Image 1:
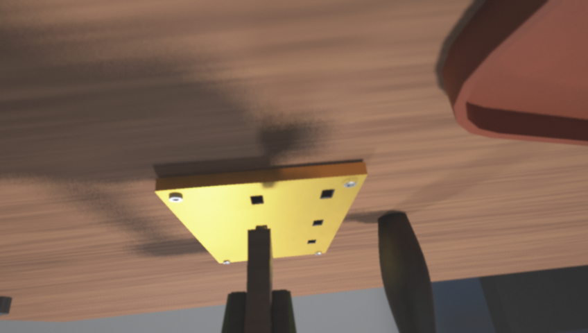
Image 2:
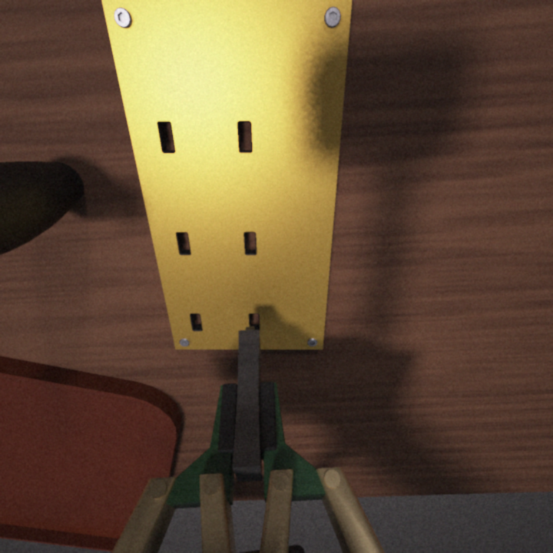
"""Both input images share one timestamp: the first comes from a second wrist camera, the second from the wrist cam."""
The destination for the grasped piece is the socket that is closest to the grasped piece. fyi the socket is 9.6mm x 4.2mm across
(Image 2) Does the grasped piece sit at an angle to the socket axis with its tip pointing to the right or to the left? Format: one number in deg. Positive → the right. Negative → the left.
-6
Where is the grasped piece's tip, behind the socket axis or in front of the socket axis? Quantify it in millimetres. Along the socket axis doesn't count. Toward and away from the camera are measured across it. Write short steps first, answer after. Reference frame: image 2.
Image 2: tip at [250, 332], socket at [254, 322]
Image 1: tip at [261, 231], socket at [257, 200]
Let g be the gap along the axis, d the offset away from image 2's camera, and s the offset to the right in image 2
s ≈ -1.2 mm
In image 2 it looks 4.2 mm out along the axis: 0.61 g + 0.79 d = 4.2
In image 1 it looks 11.9 mm out along the axis: 0.94 g - 0.34 d - 0.03 s = 11.9
Solving: g = 11.4 mm, d = -3.5 mm
Final answer: 3.5 mm in front
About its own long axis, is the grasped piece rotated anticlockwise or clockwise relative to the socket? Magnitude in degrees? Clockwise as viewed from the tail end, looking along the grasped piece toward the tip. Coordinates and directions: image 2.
0°
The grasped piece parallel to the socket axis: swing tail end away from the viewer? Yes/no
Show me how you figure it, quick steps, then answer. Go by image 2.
If it were straight, the grasped piece would be seen about 40° from end-on
It's seen about 57° from end-on
Its tail end leans 57 - 40 = 17° away from the viewer, so its tip points toward the viewer
Final answer: No
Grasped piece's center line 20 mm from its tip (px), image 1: [260, 280]
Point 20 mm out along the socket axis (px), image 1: [260, 251]
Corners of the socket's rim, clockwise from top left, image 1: [250, 196], [261, 195], [263, 203], [252, 204]
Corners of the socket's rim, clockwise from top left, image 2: [249, 314], [258, 314], [259, 330], [250, 330]
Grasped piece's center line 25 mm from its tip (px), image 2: [249, 388]
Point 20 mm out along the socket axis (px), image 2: [250, 352]
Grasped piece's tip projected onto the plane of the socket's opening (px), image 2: [252, 316]
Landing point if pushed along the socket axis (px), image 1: [259, 203]
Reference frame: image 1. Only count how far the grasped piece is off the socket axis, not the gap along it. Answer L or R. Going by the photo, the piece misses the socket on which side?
R
